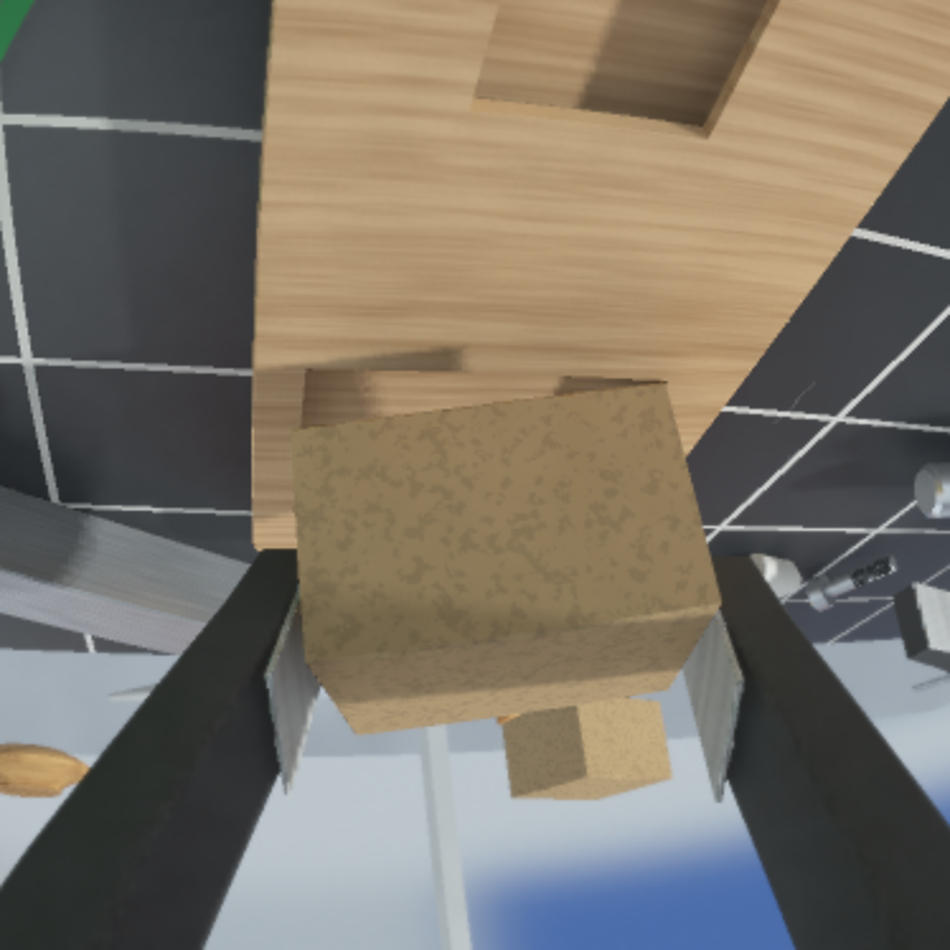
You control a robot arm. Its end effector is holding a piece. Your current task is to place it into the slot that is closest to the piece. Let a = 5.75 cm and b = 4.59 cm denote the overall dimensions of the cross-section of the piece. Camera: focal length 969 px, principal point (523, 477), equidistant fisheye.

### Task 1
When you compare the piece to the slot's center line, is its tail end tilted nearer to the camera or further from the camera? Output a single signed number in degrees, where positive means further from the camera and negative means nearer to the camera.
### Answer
1
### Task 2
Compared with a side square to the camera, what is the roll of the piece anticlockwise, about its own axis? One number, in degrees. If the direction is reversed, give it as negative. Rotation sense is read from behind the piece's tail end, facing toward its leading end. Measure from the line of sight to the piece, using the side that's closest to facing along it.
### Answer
-3
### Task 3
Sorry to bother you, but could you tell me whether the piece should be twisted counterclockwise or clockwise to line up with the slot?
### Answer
Clockwise
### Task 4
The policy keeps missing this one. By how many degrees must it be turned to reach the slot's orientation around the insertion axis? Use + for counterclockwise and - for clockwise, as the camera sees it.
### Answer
-13°
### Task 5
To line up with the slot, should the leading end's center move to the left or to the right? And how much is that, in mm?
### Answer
left, 3 mm
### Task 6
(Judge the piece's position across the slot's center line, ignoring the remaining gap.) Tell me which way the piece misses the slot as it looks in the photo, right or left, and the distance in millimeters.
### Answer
Right, 3 millimeters
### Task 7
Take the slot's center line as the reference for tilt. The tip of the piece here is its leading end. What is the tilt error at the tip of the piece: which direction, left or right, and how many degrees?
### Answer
Left, 2°
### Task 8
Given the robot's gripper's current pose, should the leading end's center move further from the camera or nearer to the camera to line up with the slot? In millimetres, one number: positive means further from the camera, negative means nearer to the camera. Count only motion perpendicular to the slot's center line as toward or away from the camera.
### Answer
17
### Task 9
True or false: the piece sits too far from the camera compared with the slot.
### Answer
False
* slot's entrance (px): (465, 451)
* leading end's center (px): (482, 473)
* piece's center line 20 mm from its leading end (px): (499, 581)
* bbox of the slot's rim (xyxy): [293, 368, 668, 512]
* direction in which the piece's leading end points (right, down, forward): [-0.15, -0.88, 0.45]
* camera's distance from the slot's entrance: 18.7 cm
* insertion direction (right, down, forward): [-0.13, -0.88, 0.46]
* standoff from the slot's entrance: 14 mm
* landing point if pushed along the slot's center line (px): (474, 404)
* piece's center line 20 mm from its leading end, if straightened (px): (495, 581)
